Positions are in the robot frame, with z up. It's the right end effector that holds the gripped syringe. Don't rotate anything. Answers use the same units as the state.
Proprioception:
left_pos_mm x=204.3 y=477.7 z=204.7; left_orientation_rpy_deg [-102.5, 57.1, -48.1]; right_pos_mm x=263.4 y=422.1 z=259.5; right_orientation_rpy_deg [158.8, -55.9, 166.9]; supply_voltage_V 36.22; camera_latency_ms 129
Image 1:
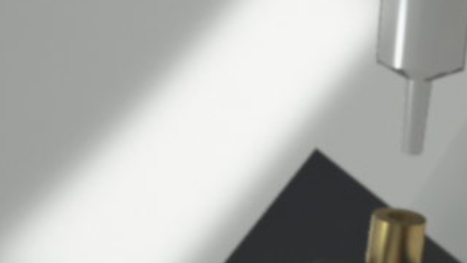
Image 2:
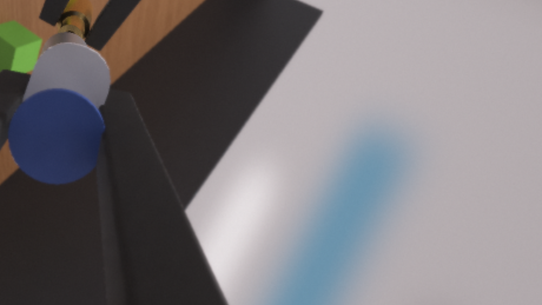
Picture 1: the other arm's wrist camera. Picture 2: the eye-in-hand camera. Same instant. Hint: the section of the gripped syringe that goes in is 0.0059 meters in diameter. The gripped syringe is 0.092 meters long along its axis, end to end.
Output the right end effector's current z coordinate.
259.5 mm
